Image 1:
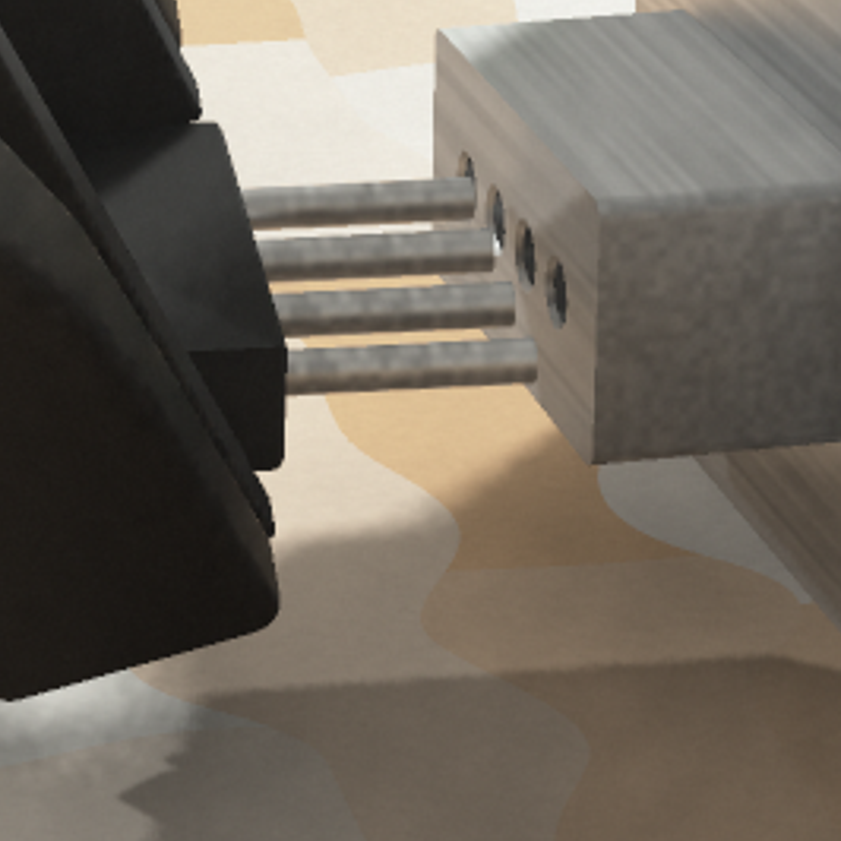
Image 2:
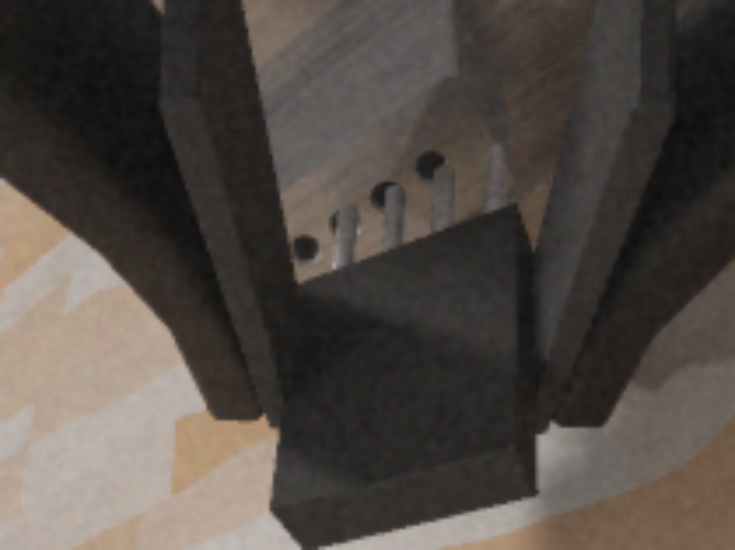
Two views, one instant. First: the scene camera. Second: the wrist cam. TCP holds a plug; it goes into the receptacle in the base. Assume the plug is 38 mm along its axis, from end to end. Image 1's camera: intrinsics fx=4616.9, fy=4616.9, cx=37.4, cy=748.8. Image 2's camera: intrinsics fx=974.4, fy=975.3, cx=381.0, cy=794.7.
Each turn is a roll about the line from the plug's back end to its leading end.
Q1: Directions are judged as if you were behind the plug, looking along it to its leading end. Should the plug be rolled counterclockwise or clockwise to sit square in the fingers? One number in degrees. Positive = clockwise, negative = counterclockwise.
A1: 24
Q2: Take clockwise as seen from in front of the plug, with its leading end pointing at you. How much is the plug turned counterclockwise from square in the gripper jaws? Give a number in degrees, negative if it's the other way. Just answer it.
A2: -24
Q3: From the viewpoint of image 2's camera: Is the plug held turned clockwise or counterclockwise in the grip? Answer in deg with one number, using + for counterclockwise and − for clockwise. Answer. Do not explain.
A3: 24
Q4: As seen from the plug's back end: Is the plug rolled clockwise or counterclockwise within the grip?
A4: counterclockwise
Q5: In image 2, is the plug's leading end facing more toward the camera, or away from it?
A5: away
